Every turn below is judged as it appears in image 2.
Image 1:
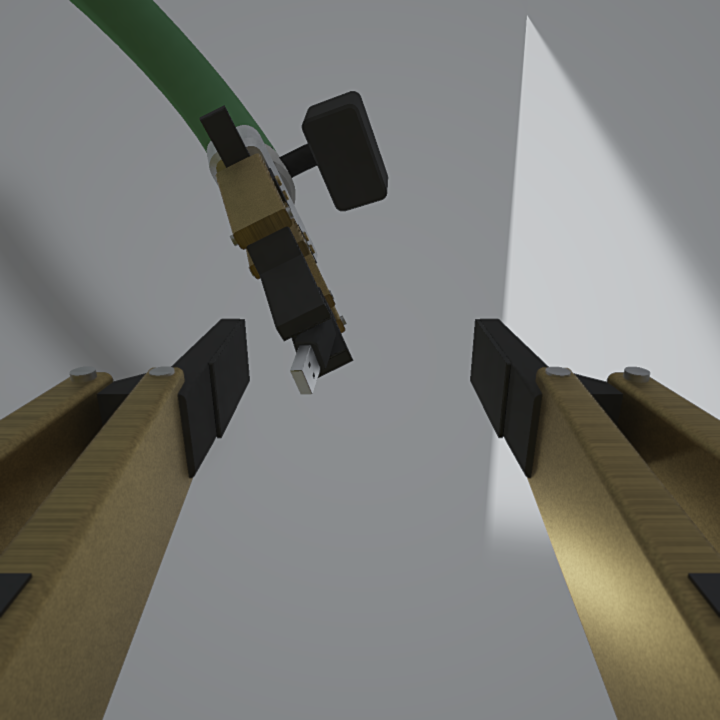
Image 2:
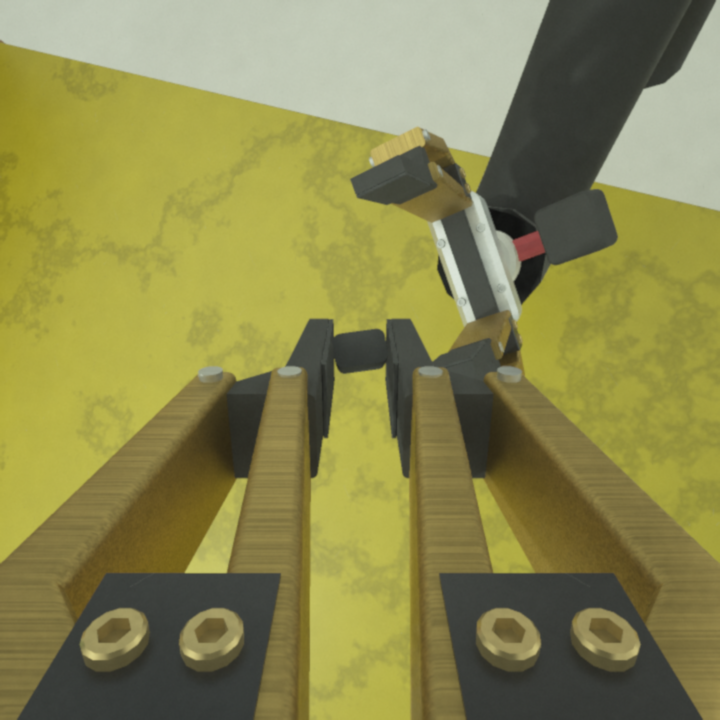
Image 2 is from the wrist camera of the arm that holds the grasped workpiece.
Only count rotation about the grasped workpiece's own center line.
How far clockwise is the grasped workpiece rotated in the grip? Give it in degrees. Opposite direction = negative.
-8
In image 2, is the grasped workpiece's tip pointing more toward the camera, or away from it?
Away
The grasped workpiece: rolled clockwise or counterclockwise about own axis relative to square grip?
Counterclockwise
